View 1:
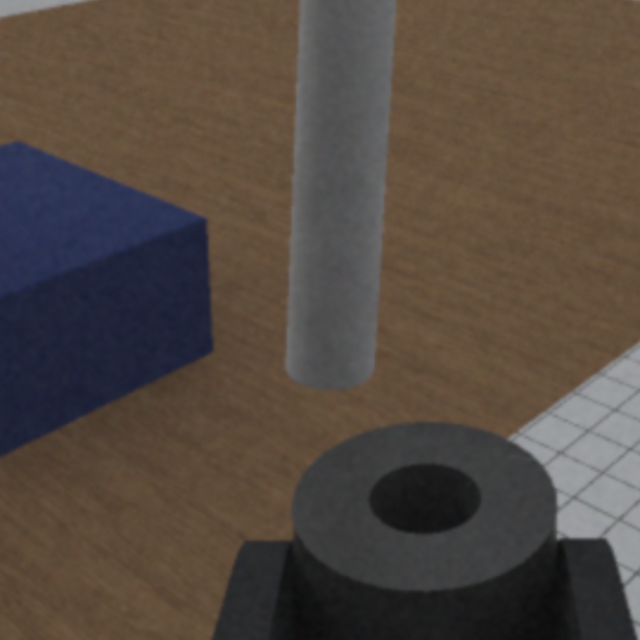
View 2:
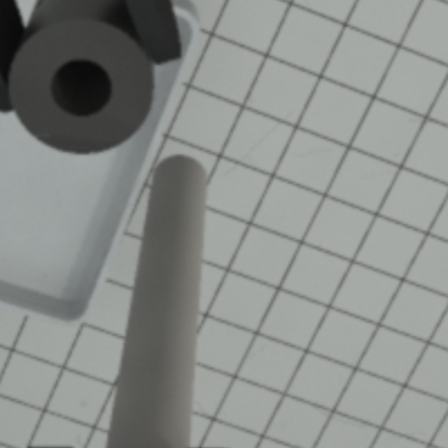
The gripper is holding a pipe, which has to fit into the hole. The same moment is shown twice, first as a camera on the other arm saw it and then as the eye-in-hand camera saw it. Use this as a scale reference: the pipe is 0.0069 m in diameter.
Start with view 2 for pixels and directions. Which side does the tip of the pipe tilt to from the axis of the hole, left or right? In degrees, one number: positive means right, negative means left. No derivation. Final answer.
4
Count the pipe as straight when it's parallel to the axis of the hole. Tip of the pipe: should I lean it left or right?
Left.
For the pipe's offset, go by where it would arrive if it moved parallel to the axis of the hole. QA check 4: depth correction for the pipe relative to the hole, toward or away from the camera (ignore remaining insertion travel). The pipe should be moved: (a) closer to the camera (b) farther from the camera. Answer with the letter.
a
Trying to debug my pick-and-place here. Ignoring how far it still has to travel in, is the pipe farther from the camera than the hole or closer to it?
Farther
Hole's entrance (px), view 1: (425, 497)
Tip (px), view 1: (330, 365)
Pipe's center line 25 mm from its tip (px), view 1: (345, 64)
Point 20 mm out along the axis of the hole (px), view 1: (425, 220)
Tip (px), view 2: (180, 180)
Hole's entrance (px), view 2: (81, 87)
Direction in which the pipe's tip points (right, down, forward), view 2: [0.06, -0.29, 0.95]
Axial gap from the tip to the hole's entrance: 1.0 mm
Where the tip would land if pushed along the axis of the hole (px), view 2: (179, 176)
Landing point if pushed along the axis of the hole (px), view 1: (330, 377)
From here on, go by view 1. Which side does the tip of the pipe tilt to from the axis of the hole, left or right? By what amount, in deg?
Left, 4°
